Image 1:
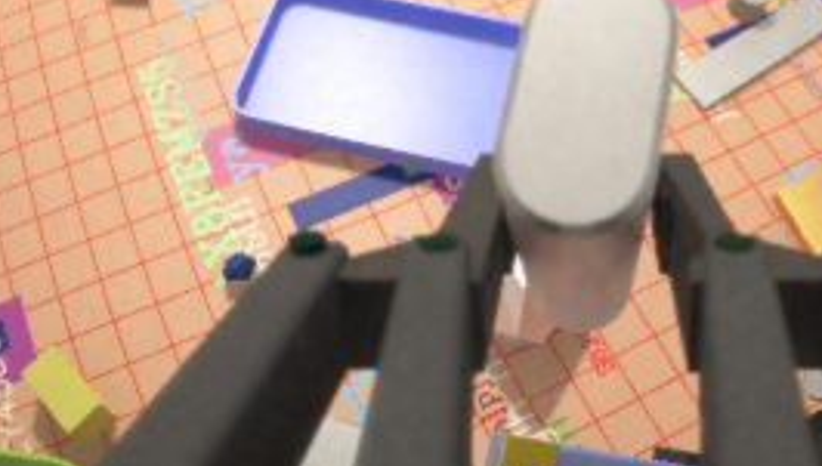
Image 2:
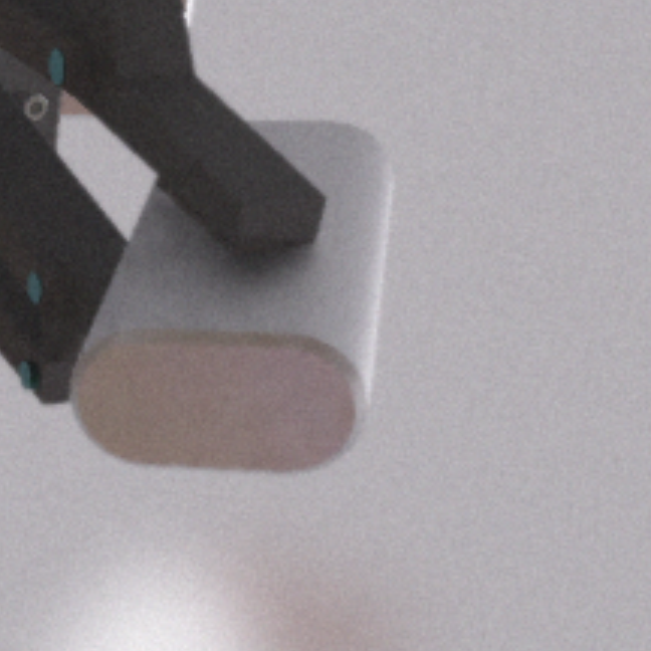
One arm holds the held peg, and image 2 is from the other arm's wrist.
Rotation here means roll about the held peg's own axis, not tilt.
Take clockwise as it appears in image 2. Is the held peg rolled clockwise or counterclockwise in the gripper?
counterclockwise
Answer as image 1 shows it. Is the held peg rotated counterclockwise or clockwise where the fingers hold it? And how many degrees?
clockwise, 10°
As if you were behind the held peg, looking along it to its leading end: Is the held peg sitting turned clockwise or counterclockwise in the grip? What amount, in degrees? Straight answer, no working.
clockwise, 10°
